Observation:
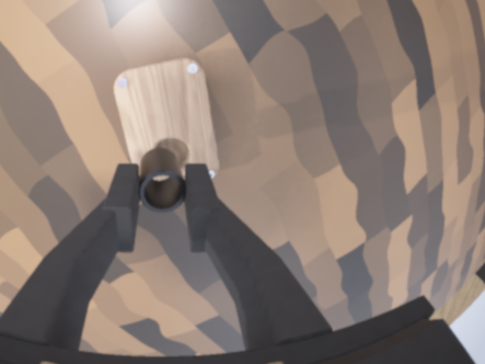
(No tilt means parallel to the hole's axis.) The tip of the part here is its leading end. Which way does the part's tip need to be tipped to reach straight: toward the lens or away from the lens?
Toward the lens, by 2°.
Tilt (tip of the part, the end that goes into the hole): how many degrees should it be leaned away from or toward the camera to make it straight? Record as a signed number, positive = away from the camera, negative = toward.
-2°
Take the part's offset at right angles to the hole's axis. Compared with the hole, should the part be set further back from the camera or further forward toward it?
Further back
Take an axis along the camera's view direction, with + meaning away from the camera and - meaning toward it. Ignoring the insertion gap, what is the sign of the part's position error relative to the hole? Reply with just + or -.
-
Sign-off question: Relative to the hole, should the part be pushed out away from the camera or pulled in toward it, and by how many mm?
Out away from the camera, 2.3 mm
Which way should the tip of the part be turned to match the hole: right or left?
Right
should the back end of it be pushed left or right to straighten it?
left
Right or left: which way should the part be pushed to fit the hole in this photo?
It should be pushed to the right.
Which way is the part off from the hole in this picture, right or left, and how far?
Left, 6.1 mm
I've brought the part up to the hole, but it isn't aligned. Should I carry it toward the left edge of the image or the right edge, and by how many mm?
The right edge, 6.1 mm
